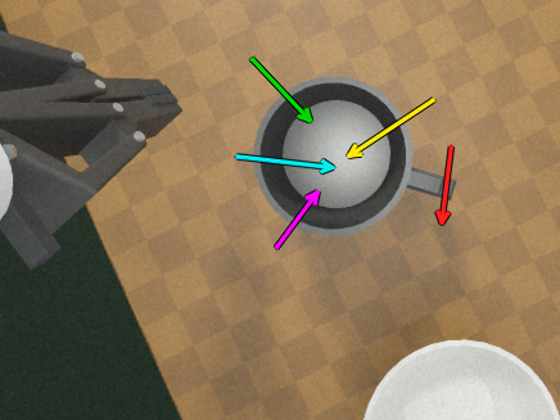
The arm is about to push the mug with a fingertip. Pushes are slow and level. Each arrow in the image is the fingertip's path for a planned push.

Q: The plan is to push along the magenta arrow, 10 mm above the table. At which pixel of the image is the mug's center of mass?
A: (344, 156)

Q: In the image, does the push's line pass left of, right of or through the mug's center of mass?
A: Through it

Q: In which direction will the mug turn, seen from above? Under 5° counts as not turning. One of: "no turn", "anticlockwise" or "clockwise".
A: no turn
